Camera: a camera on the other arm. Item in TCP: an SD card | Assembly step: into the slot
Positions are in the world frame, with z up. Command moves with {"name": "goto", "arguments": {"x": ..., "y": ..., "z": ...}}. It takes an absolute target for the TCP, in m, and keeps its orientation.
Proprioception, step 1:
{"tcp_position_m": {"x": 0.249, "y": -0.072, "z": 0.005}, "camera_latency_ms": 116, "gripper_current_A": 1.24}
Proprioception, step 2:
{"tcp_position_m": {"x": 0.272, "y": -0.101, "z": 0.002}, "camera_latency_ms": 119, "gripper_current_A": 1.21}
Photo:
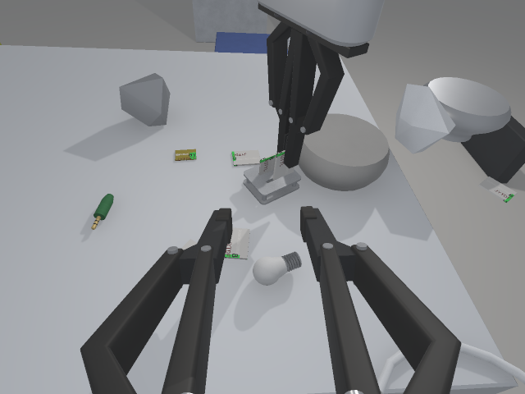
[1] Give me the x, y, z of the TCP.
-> {"x": 0.272, "y": -0.101, "z": 0.002}
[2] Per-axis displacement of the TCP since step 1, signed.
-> {"x": 0.023, "y": -0.029, "z": -0.003}
